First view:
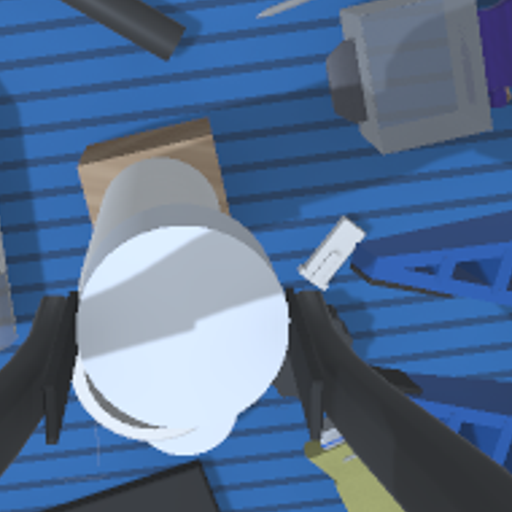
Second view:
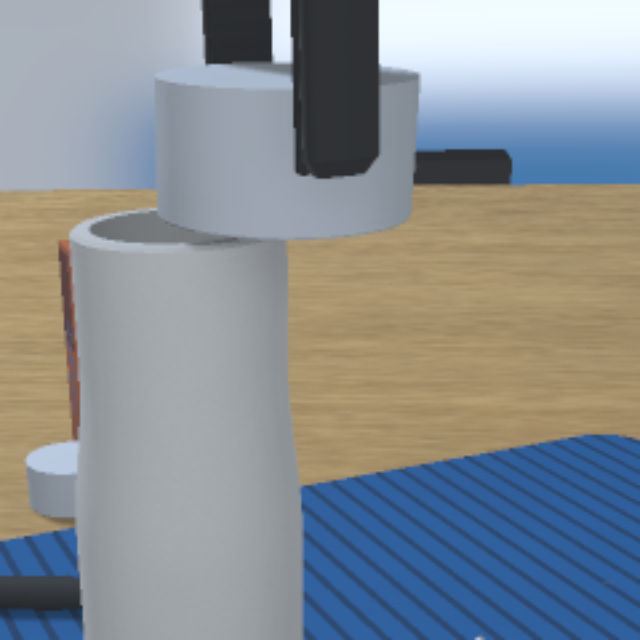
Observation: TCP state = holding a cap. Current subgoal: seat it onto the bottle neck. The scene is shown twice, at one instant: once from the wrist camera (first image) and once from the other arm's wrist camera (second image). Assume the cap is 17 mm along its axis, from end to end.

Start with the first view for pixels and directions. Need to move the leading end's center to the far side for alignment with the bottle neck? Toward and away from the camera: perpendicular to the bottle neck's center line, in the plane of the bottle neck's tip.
yes
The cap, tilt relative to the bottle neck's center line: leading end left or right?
left
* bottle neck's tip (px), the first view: (151, 367)
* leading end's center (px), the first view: (179, 299)
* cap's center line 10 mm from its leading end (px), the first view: (181, 317)
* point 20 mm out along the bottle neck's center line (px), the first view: (149, 415)
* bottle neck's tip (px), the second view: (177, 225)
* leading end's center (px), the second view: (283, 212)
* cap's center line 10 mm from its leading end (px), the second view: (285, 130)
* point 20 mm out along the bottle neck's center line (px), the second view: (171, 60)
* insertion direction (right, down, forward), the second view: [0.04, 0.92, 0.40]
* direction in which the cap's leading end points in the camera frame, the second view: [0.01, 0.91, 0.42]
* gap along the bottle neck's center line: 1.5 mm
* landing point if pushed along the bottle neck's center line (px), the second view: (283, 224)
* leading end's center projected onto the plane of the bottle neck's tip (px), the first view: (179, 296)
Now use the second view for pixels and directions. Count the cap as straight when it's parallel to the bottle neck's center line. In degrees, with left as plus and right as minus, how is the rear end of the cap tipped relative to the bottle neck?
-2°
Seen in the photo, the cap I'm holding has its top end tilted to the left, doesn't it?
No
